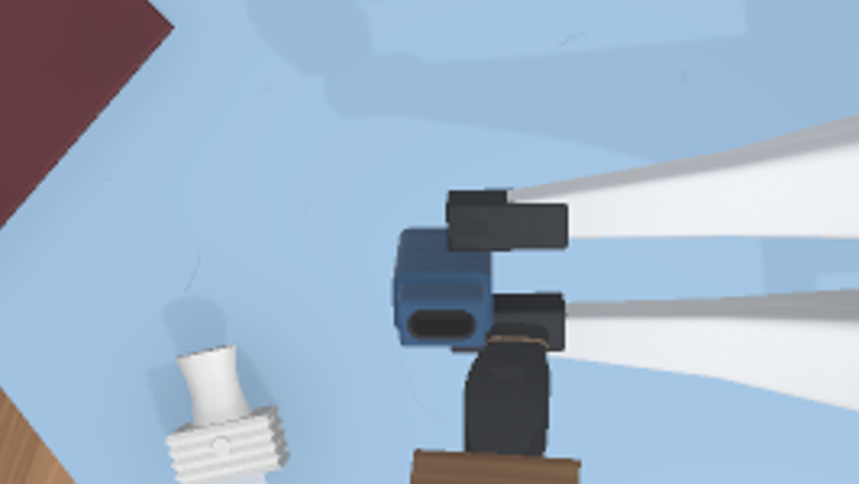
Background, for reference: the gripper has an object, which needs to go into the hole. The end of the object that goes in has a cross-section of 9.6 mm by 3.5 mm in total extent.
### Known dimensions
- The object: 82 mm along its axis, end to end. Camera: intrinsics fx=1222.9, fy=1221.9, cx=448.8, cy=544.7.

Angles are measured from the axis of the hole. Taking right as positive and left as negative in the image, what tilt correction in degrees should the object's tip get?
-5.9°

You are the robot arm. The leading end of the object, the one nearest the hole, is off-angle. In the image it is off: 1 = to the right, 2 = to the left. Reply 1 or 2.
1

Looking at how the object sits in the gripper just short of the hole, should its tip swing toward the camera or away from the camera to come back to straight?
Its tip should swing 5.3° away from the camera.

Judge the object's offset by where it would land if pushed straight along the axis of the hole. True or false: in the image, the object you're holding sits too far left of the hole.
False

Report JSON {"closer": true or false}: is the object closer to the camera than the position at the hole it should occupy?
{"closer": true}

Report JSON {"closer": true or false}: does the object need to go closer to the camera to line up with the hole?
{"closer": false}
